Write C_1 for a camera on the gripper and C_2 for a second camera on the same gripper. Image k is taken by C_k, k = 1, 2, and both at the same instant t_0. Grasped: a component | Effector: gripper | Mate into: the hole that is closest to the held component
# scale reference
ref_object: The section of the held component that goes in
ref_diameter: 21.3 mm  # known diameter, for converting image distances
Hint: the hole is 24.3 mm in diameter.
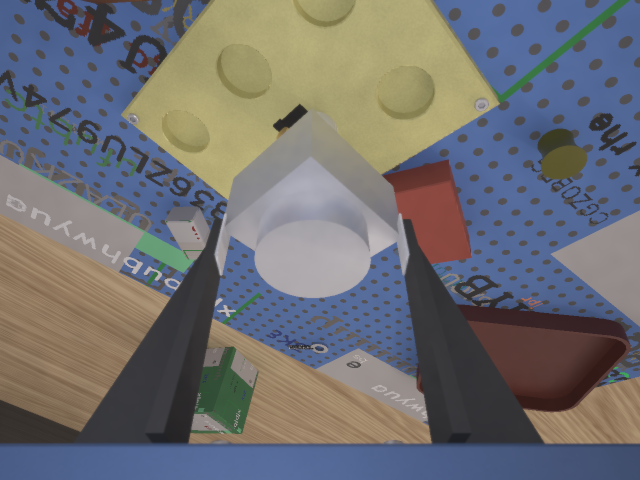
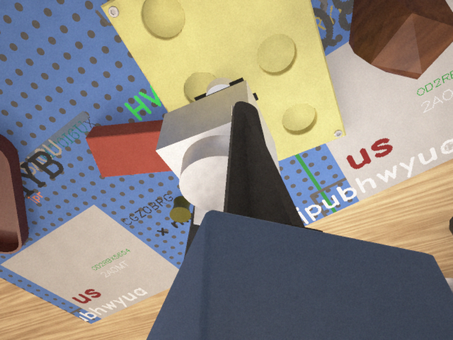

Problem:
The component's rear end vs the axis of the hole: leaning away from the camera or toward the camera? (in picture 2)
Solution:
away
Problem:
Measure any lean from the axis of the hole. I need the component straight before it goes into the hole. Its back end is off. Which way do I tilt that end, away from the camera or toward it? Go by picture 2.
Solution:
Toward the camera.
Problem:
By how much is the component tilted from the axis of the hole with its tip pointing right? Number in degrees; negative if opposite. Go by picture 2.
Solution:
0.8
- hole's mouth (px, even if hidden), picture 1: (323, 152)
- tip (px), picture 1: (314, 131)
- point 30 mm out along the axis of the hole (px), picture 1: (313, 191)
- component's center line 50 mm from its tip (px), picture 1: (313, 199)
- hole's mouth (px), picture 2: (202, 90)
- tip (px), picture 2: (222, 91)
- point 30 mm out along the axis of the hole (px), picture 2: (200, 110)
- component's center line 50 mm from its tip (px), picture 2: (221, 141)
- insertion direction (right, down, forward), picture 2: [-0.02, -0.59, 0.81]
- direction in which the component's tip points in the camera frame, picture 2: [0.00, -0.71, 0.71]
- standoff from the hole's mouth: 2 mm
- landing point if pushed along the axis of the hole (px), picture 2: (222, 90)
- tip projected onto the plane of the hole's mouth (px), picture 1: (315, 129)
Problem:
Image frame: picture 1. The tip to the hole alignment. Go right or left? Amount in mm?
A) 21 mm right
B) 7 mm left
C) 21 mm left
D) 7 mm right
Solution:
D
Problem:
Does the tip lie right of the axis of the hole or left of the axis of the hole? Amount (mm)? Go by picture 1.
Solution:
left, 7 mm
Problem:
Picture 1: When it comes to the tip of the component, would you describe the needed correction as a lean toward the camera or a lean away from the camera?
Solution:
Toward
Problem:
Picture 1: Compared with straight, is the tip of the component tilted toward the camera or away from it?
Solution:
The tip is tilted 3.6° away from the camera.
